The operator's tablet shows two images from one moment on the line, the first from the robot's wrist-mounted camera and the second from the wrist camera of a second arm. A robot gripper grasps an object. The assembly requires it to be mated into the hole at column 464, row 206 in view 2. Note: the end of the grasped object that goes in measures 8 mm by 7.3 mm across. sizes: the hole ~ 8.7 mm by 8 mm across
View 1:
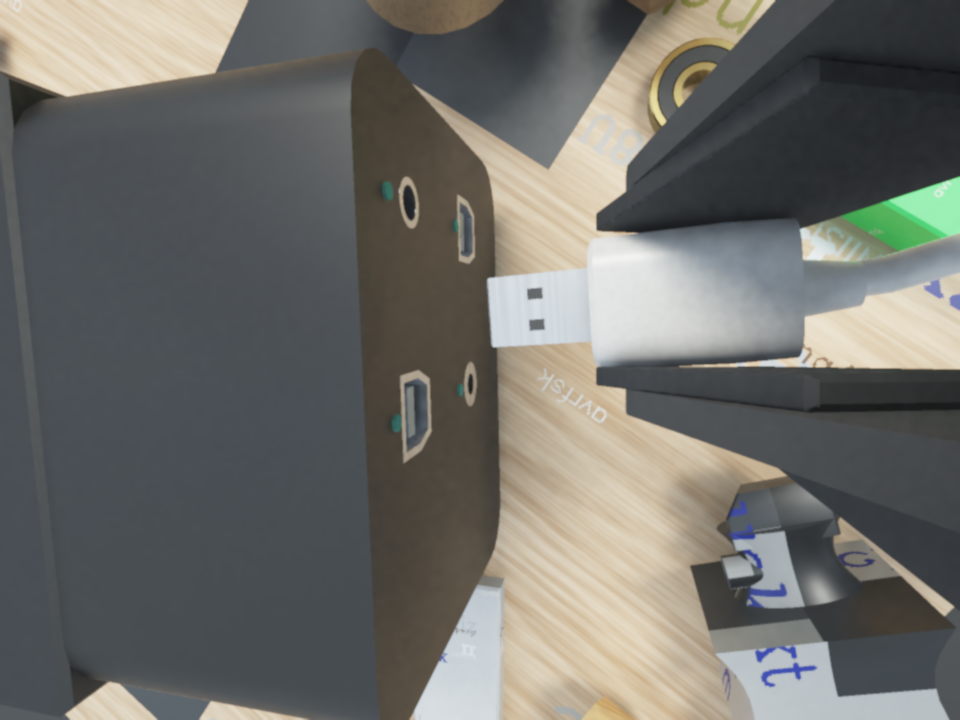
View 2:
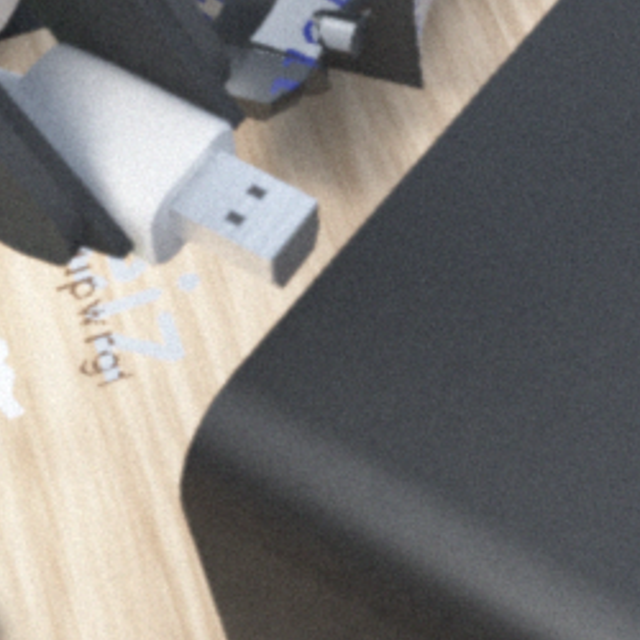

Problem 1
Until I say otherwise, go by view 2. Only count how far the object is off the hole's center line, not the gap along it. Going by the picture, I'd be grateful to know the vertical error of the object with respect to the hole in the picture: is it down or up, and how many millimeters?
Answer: Down, 11 mm
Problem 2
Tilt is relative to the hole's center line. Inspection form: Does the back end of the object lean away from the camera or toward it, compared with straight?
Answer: The back end leans 6.2° toward the camera.
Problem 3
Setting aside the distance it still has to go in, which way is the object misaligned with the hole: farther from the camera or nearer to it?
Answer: Nearer
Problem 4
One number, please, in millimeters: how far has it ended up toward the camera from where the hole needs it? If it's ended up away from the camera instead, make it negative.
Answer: +5 mm
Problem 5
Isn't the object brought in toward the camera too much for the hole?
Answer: Yes
